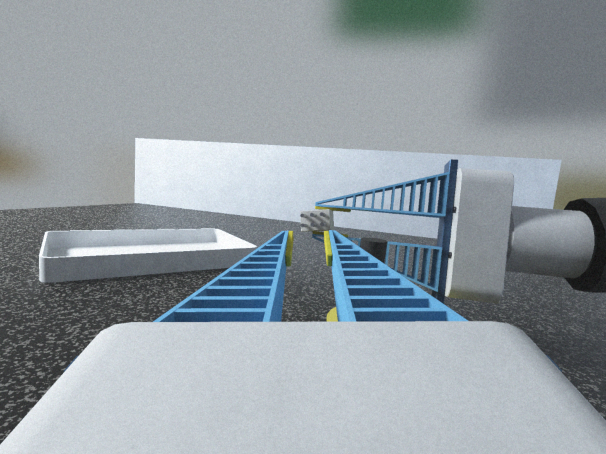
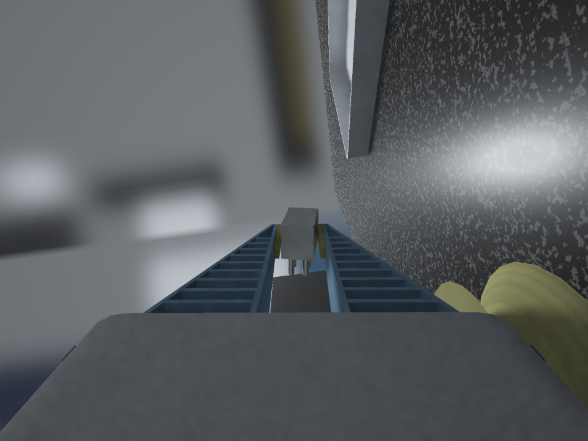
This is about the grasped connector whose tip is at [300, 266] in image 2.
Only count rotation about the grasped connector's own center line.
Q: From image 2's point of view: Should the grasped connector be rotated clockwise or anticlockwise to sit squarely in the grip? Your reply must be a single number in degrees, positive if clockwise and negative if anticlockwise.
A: -8
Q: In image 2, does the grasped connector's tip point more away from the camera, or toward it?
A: Away
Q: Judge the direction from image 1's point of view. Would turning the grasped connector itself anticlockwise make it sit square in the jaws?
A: No
